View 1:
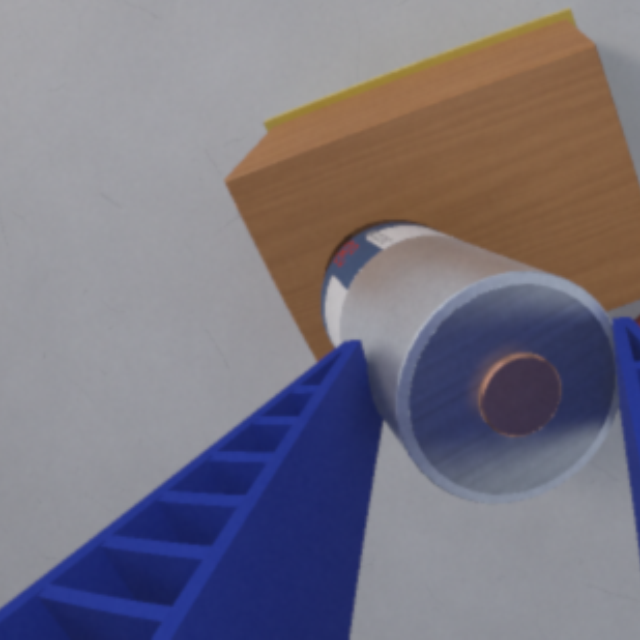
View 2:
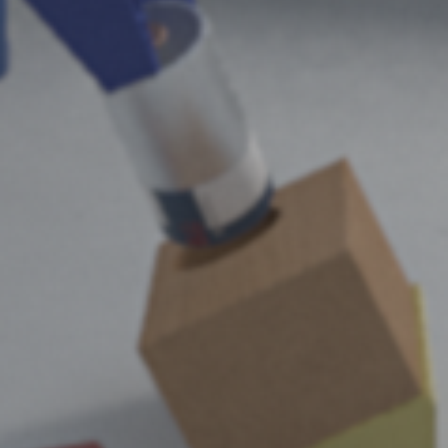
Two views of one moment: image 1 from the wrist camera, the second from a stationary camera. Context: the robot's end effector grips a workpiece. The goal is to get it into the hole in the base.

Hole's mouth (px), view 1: (398, 289)
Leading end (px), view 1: (398, 300)
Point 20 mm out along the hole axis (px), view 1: (391, 336)
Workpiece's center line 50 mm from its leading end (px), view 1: (487, 370)
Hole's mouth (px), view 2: (226, 238)
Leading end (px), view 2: (216, 205)
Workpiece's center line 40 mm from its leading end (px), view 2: (171, 99)
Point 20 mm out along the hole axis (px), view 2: (193, 176)
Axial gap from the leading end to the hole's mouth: 10.2 mm
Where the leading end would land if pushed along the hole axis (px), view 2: (233, 237)
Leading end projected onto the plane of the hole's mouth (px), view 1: (401, 278)

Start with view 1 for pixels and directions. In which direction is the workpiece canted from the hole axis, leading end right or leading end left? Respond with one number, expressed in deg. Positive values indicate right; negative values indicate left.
-16

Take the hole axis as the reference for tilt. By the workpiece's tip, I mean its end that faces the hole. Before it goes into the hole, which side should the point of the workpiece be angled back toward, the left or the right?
It should be angled back toward the right.

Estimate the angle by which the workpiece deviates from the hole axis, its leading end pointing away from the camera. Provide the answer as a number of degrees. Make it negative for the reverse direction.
19

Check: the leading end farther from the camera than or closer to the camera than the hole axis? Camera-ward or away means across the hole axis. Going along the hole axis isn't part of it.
Closer

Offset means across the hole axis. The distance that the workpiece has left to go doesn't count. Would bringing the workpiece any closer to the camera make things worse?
Yes

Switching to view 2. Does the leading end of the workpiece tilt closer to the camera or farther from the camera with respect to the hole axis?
Farther

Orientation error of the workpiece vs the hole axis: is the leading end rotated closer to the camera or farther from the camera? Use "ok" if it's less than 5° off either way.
Farther
